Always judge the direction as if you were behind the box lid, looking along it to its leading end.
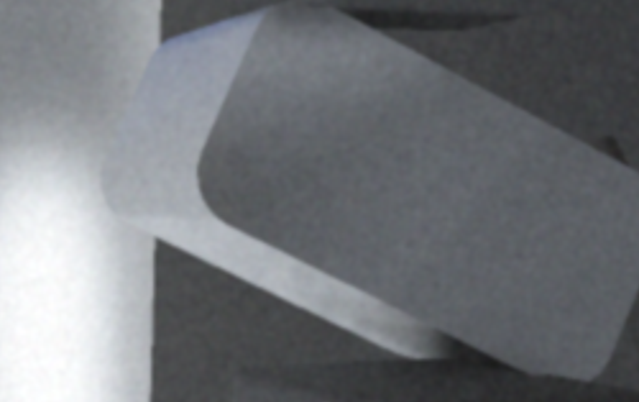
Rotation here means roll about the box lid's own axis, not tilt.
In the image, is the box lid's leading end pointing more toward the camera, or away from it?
Away
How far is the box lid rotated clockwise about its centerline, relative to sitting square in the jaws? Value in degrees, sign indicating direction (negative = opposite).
26
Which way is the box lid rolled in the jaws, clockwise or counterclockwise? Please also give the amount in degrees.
Clockwise, 26°
